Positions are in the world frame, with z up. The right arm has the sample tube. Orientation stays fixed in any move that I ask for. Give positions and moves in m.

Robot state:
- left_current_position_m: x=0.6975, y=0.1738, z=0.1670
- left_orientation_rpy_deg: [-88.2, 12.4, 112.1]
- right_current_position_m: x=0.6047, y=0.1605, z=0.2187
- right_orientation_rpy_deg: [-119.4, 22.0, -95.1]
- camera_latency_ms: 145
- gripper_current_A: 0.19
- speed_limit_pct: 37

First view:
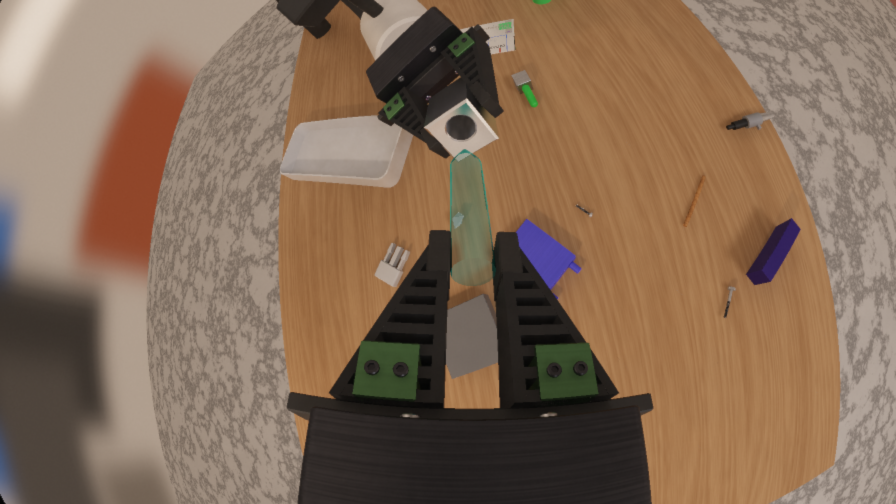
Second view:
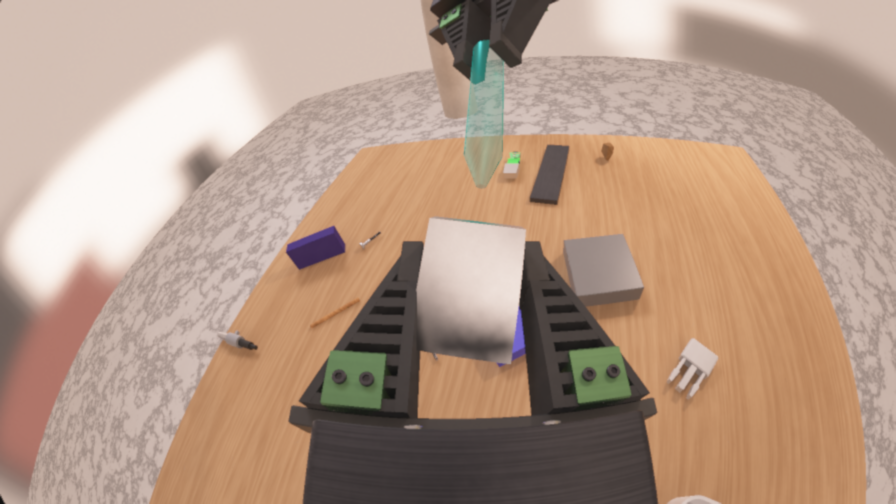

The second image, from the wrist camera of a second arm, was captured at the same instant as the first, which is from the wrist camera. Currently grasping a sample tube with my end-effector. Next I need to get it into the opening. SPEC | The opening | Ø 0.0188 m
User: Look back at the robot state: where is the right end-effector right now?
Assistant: x=0.6047, y=0.1605, z=0.2187

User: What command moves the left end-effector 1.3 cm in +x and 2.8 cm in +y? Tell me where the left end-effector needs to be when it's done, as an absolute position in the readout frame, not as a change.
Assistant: x=0.7105, y=0.2018, z=0.1670
